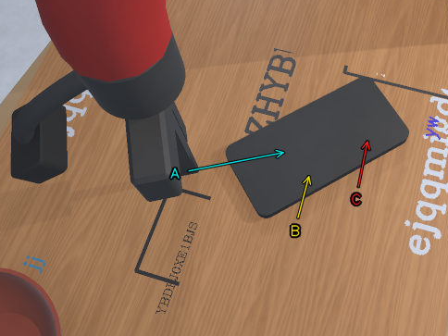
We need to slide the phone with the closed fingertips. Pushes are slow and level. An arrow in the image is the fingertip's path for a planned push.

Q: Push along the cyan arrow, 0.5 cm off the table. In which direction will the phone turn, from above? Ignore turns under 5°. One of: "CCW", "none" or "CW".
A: none

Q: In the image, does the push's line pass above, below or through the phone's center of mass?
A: Through it

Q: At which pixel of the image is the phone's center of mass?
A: [317, 144]

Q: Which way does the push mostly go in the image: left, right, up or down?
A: right

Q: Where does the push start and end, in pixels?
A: From [188, 171] to [283, 152]
